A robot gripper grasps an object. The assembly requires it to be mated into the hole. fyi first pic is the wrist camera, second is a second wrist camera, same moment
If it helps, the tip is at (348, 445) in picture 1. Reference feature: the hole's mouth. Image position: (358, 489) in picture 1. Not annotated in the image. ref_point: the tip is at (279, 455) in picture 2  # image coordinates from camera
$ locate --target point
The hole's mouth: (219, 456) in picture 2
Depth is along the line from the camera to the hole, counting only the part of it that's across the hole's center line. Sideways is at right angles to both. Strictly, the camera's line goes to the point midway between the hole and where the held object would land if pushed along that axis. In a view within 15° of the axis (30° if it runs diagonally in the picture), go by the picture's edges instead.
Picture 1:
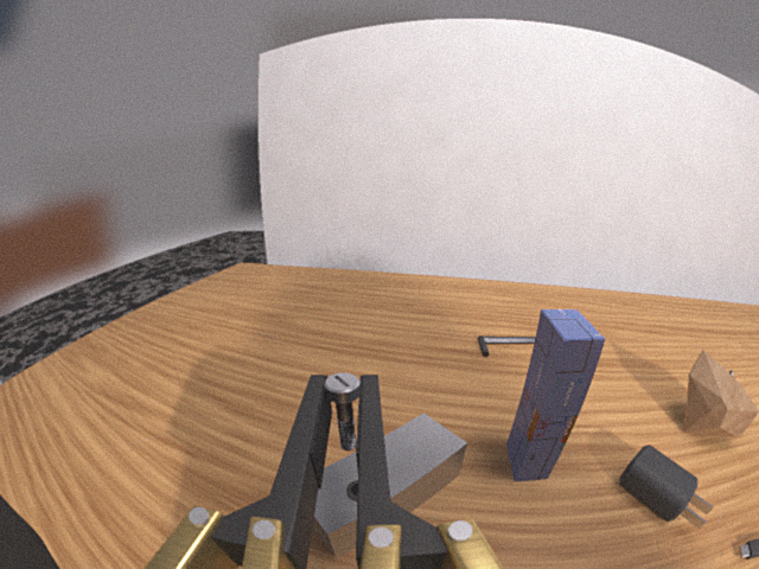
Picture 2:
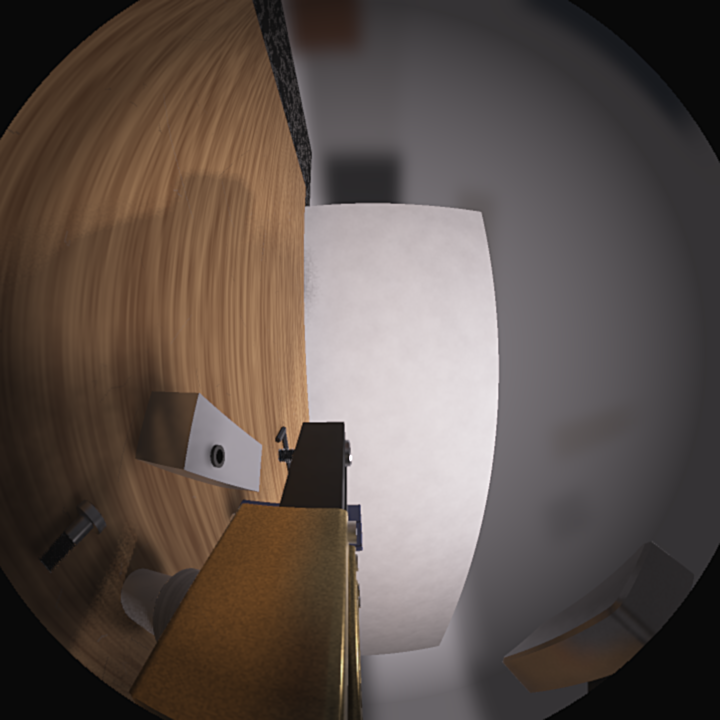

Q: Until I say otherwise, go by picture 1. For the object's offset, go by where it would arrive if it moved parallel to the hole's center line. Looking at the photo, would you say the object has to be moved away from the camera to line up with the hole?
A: No

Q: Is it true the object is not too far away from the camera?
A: No
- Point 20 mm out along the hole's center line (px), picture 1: (355, 462)
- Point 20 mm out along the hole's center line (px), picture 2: (260, 459)
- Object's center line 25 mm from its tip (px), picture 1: (342, 392)
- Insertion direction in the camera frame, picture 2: [-1.00, 0.04, -0.01]

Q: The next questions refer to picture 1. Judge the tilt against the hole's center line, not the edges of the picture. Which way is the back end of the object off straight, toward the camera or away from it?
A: Away from the camera, by 3°.

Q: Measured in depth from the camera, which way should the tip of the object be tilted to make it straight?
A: Away from the camera
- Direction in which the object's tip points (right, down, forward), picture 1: [0.02, 0.96, 0.27]
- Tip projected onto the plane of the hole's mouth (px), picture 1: (354, 487)
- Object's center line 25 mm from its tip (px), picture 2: (339, 453)
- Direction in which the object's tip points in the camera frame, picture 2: [-1.00, 0.06, -0.06]
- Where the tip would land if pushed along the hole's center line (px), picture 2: (219, 451)

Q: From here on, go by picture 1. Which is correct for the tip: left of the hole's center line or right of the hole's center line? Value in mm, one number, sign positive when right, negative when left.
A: -2

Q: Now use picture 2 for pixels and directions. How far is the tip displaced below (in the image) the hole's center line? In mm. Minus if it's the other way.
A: -2

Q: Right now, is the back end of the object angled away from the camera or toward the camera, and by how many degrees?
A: Away from the camera, 2 degrees

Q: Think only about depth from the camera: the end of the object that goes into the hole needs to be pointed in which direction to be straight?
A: Away from the camera
